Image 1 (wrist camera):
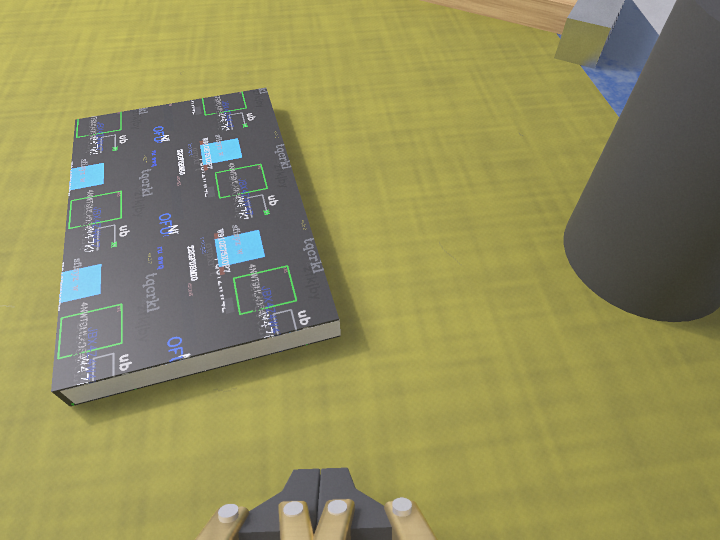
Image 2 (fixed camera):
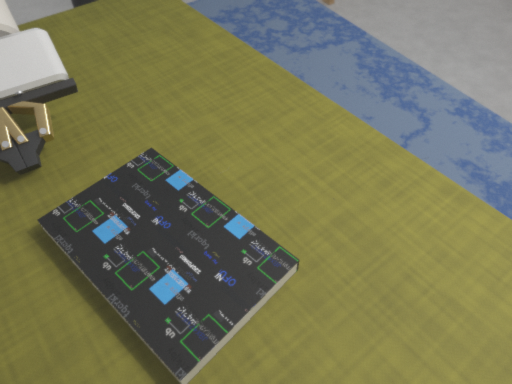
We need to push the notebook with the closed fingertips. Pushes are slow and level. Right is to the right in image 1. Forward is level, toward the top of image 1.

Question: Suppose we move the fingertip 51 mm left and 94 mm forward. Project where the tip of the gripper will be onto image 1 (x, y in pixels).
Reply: (203, 236)

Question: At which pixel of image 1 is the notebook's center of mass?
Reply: (189, 212)

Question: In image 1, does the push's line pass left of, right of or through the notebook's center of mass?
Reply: Through it

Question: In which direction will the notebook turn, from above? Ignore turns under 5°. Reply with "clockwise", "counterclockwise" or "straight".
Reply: straight

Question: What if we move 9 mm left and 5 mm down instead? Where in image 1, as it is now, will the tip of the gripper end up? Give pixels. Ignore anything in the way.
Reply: (292, 499)

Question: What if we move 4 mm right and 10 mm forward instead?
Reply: (338, 458)
